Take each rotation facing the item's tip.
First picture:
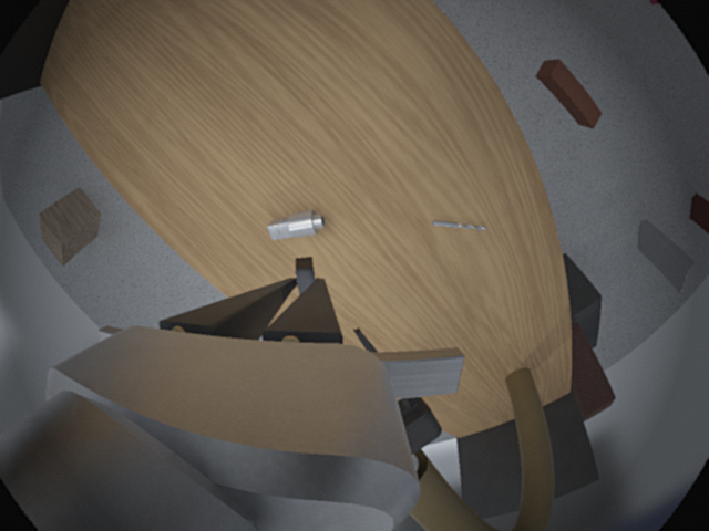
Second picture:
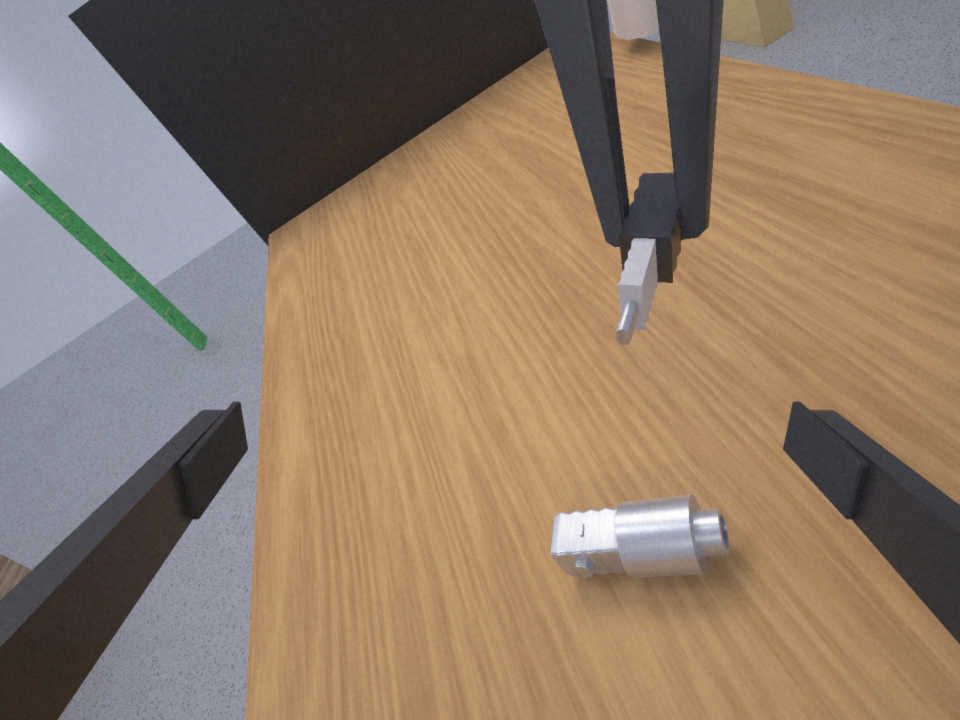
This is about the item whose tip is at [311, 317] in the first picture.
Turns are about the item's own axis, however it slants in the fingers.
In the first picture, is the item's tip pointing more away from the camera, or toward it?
away

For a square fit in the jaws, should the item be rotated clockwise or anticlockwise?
anticlockwise
